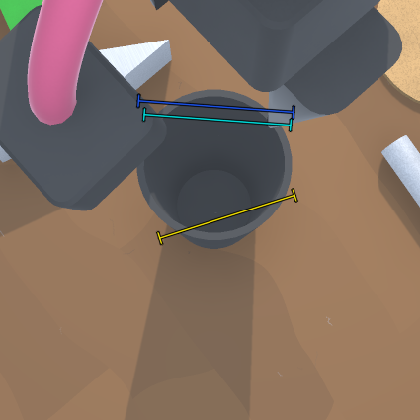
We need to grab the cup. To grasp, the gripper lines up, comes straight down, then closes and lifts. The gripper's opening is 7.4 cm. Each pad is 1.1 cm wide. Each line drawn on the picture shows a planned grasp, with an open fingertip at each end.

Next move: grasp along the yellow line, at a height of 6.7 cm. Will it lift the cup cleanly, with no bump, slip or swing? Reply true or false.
true
